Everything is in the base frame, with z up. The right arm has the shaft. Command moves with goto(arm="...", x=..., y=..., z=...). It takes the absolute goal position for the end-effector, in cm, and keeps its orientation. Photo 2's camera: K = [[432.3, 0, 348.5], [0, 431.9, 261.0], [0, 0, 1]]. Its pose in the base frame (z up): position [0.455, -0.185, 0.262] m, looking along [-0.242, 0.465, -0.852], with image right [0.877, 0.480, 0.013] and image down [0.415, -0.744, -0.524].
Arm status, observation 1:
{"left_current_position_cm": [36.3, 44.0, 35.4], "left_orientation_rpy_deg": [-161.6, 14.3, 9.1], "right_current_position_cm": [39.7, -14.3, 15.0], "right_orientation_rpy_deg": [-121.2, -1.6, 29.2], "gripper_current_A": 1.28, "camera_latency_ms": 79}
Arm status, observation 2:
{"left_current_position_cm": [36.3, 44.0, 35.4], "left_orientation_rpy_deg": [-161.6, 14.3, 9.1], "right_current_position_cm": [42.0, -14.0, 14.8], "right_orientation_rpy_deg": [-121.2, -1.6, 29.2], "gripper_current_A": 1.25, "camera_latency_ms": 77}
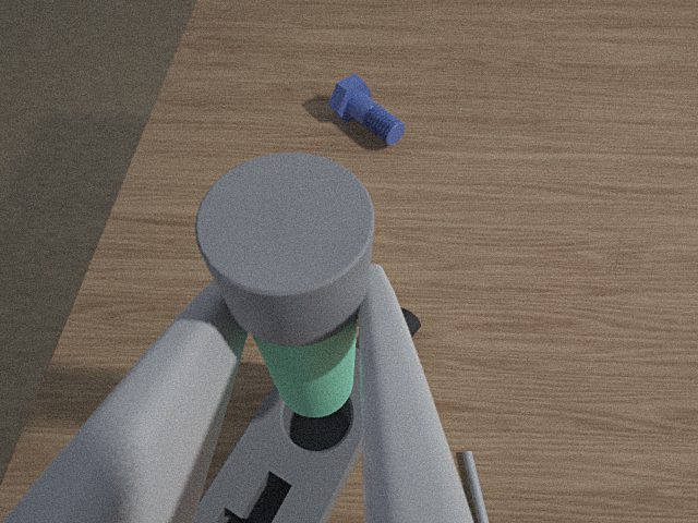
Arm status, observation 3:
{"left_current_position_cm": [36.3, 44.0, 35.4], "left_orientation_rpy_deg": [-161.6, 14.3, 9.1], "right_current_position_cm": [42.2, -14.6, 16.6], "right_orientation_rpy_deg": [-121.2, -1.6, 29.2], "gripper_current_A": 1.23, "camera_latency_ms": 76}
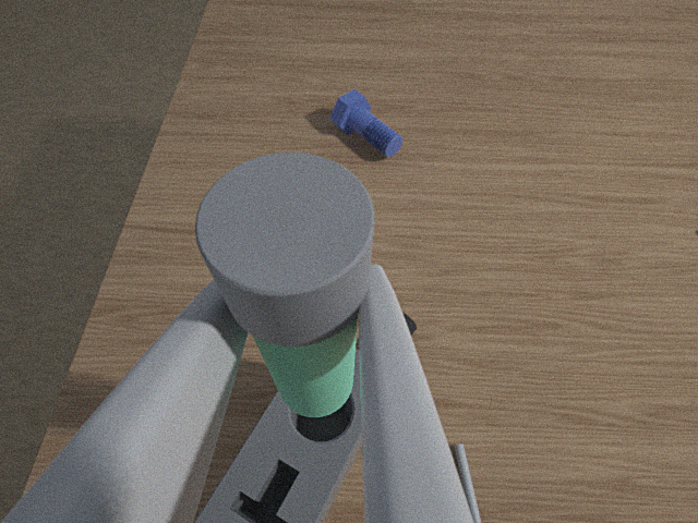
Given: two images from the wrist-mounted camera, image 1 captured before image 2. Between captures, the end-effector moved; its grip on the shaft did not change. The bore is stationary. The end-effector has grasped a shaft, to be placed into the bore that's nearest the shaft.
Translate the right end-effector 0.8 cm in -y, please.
goto(arm="right", x=42.2, y=-15.4, z=16.6)
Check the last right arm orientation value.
[-121.2, -1.6, 29.2]
